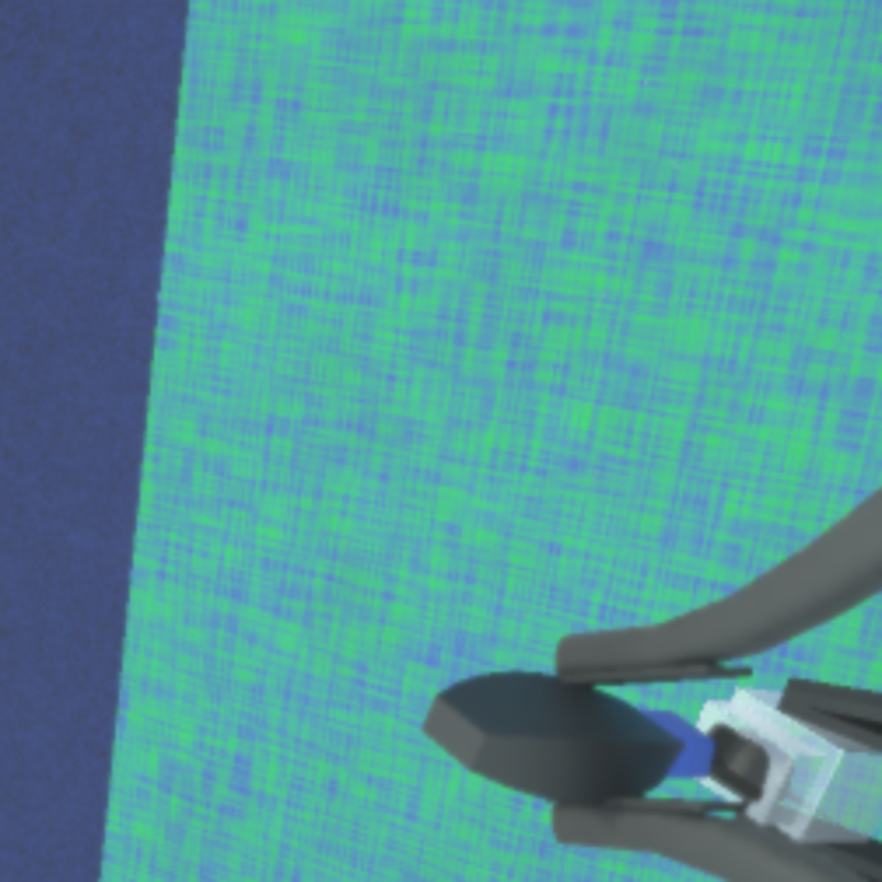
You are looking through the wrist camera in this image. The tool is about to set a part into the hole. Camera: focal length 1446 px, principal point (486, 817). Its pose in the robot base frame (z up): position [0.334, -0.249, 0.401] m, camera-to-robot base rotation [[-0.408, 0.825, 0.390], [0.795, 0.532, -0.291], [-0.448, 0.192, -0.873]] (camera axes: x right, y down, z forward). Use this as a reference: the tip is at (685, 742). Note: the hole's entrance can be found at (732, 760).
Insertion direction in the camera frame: [0.70, 0.01, 0.71]
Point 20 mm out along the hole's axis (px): (626, 754)
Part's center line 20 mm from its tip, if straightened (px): (570, 733)
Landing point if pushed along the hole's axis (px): (731, 745)
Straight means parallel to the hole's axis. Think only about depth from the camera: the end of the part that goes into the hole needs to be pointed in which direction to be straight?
Toward the camera
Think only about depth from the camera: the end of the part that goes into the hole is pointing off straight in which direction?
Away from the camera
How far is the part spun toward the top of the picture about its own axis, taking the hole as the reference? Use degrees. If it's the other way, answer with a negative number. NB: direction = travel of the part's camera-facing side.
-2.6
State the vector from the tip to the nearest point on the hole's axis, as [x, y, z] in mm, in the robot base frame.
[1.4, 1.1, 0.4]
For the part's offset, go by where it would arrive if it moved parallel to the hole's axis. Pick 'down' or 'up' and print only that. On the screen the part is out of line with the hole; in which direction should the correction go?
down
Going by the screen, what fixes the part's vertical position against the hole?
Bring it lower
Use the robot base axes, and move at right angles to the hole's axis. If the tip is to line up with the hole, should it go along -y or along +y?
+y
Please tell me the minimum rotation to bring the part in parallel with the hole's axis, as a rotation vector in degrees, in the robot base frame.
[2, 0, 0]
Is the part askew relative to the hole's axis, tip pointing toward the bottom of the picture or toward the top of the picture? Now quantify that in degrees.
1.2° up
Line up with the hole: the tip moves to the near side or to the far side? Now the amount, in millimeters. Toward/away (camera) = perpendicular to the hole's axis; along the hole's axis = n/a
0.3 mm to the near side
